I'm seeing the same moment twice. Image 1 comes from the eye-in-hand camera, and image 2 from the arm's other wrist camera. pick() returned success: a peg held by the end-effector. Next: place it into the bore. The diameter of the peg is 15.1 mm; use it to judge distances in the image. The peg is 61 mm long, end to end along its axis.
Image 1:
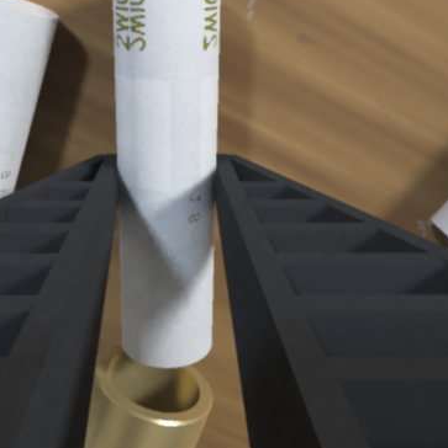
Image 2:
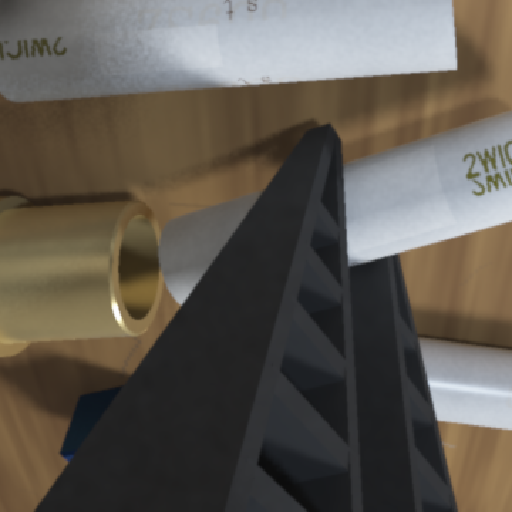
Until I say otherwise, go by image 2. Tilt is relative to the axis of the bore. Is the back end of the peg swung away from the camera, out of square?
No
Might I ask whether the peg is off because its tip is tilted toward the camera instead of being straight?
No
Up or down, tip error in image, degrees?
Down 11.4°
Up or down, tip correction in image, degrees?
Up 11.4°
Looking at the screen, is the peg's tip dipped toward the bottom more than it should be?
Yes
